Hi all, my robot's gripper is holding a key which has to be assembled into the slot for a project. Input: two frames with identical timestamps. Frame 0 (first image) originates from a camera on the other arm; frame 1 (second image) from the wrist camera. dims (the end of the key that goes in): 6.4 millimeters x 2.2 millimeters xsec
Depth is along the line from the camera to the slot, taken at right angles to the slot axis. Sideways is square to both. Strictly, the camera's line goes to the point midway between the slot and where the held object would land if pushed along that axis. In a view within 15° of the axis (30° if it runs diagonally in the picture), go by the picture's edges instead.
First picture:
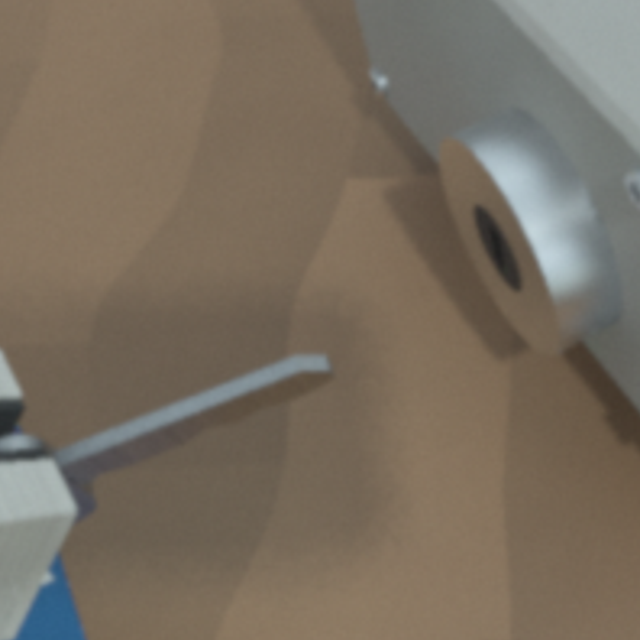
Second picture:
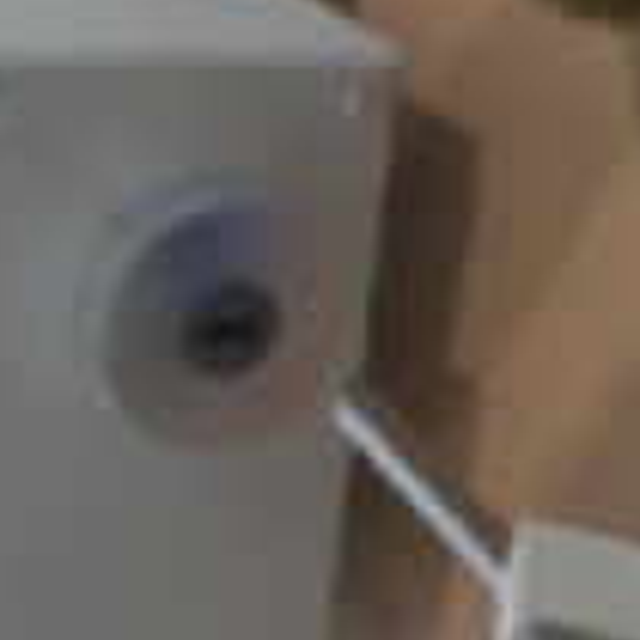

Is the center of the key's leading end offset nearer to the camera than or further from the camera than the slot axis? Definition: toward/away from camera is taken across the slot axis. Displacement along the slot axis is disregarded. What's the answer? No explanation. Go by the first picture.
nearer

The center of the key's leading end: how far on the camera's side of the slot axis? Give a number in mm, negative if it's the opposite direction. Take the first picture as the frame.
3.6

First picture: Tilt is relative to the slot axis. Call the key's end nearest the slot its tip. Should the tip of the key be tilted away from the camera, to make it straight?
Yes

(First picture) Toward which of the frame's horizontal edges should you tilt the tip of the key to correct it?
Toward the top edge

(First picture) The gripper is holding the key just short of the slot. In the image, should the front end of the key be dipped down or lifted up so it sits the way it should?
up

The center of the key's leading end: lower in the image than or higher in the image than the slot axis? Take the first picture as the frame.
lower

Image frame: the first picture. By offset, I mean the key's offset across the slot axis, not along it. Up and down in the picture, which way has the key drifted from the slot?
Down

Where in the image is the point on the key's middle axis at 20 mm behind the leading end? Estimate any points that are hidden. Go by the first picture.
(176, 428)

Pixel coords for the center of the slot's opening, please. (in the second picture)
(231, 330)

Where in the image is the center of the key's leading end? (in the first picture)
(330, 366)

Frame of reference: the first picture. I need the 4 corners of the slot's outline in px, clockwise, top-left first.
(488, 223), (499, 236), (506, 273), (496, 260)

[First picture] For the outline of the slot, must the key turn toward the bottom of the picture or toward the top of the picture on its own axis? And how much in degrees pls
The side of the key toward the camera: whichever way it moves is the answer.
Can't tell exactly from this view: probably between 10° up and 19° down. A closer look or another angle would help.

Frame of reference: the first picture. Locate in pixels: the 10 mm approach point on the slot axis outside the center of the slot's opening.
(428, 282)

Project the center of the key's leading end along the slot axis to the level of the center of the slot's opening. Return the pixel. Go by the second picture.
(233, 287)

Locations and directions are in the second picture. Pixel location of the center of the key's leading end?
(344, 385)

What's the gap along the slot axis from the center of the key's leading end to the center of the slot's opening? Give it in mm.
26.1 mm

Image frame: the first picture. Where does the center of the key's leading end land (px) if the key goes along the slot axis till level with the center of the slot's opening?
(517, 272)

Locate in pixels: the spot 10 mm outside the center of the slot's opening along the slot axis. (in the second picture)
(270, 366)

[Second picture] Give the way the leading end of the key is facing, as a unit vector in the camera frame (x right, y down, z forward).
[-0.65, -0.65, 0.39]

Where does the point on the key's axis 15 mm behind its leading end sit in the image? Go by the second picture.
(432, 479)

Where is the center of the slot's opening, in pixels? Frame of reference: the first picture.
(497, 248)

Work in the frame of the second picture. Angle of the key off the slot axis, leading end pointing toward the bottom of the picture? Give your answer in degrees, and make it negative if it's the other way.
-4

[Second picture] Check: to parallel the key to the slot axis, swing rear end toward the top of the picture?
yes
